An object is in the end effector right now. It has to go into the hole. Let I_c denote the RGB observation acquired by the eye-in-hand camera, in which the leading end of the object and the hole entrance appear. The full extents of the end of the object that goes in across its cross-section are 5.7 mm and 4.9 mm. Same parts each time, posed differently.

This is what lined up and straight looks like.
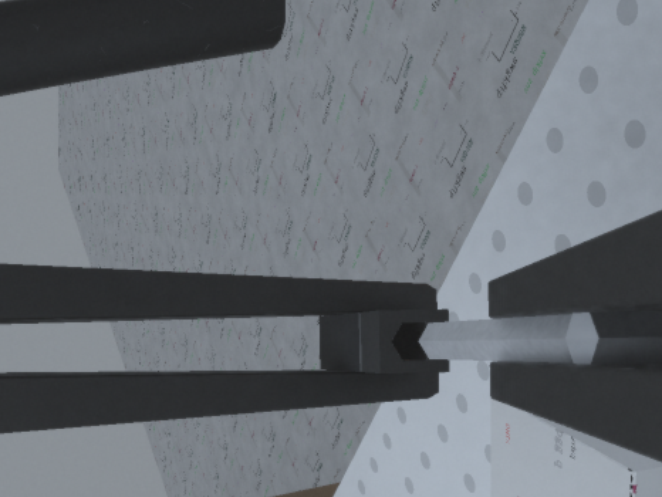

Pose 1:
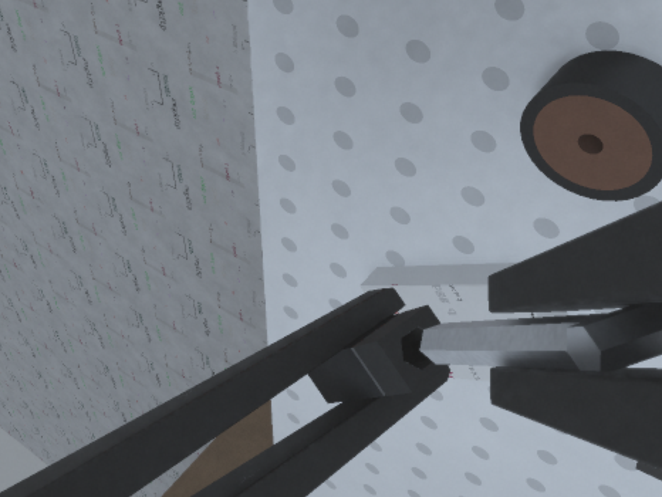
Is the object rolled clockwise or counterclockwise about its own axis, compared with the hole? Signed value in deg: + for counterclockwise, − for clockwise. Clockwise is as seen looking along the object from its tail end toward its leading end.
-15

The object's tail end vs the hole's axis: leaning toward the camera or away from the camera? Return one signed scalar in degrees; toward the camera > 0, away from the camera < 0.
9

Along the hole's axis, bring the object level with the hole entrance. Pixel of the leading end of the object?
(395, 352)

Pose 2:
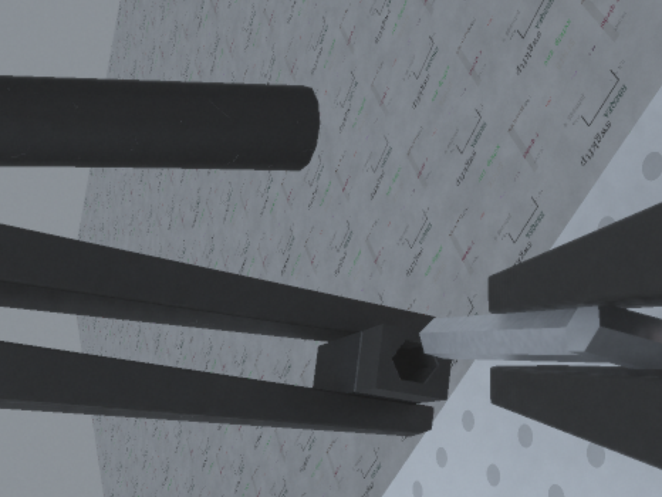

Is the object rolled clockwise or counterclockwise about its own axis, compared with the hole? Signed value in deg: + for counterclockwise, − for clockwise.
-6

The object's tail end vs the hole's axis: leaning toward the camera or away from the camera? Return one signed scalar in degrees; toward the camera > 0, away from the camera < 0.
2

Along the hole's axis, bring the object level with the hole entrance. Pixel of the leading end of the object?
(428, 341)

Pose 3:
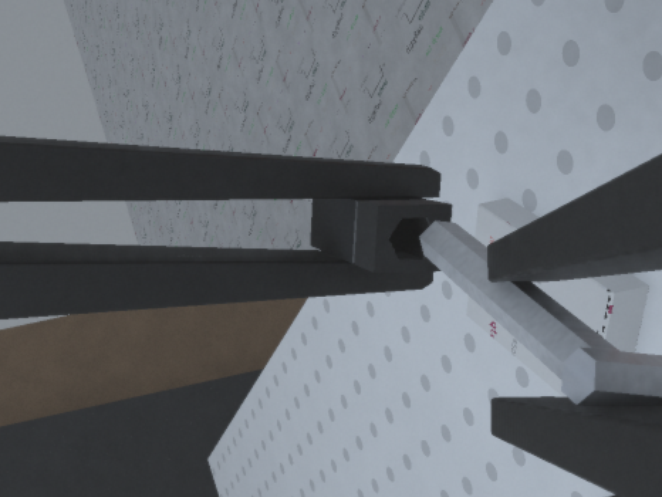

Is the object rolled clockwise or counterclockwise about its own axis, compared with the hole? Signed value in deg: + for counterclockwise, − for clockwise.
-8

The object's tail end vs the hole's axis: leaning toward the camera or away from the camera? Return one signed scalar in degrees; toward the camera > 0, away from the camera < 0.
-5

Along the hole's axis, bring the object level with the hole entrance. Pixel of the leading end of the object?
(432, 236)

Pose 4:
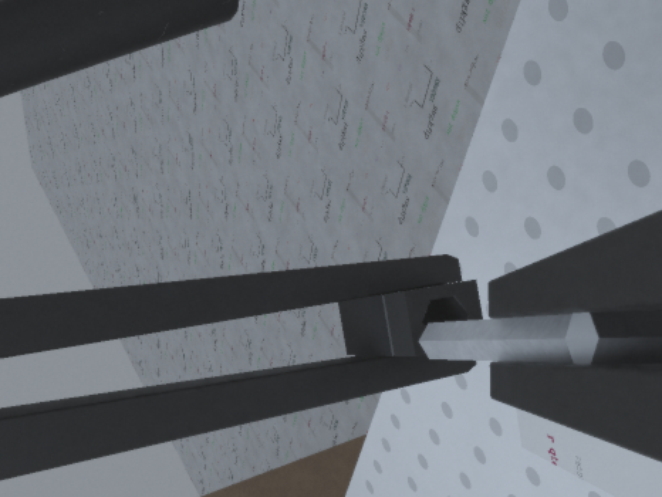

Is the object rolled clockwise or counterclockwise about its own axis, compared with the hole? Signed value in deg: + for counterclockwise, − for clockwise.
-9

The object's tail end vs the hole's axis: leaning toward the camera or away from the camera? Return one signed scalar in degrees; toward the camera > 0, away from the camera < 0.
0

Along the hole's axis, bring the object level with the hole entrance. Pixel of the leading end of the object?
(432, 340)

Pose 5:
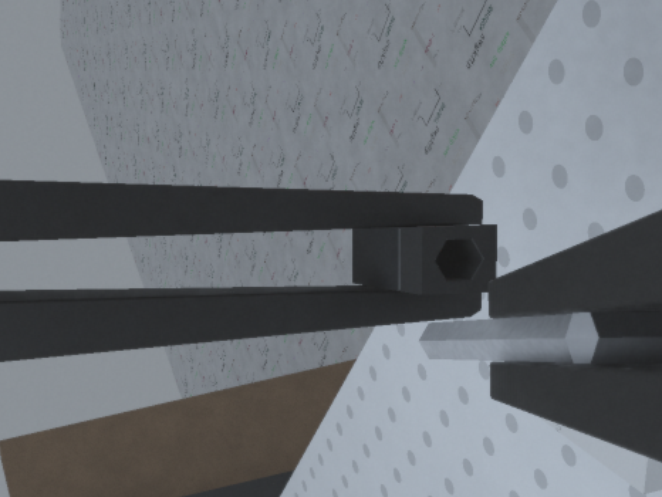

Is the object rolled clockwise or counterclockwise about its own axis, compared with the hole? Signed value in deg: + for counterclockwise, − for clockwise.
-2

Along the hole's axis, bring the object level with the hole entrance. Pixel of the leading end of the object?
(437, 340)

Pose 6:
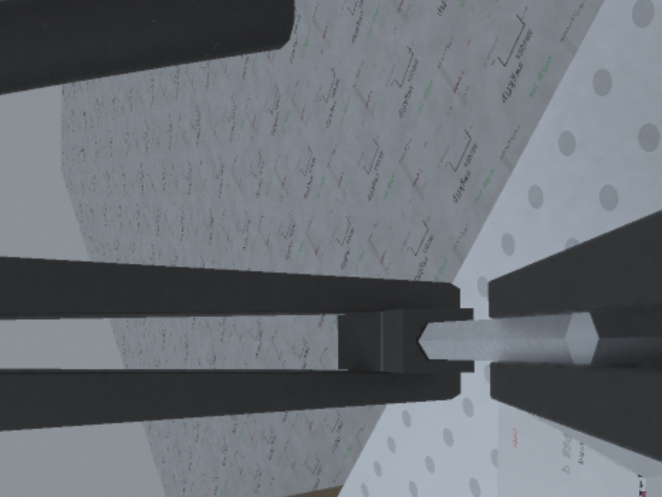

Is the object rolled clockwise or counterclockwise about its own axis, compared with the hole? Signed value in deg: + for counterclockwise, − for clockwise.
1

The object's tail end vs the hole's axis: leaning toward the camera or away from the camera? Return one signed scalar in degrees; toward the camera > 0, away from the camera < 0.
0

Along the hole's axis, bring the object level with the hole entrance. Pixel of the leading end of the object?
(422, 341)

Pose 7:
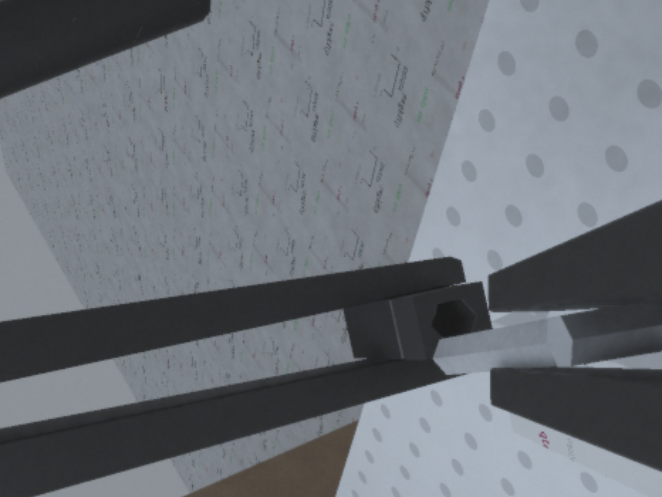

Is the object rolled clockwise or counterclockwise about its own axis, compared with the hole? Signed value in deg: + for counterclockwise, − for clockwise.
-3

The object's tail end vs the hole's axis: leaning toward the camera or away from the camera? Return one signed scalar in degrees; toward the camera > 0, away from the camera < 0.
7

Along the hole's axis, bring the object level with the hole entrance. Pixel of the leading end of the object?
(440, 355)
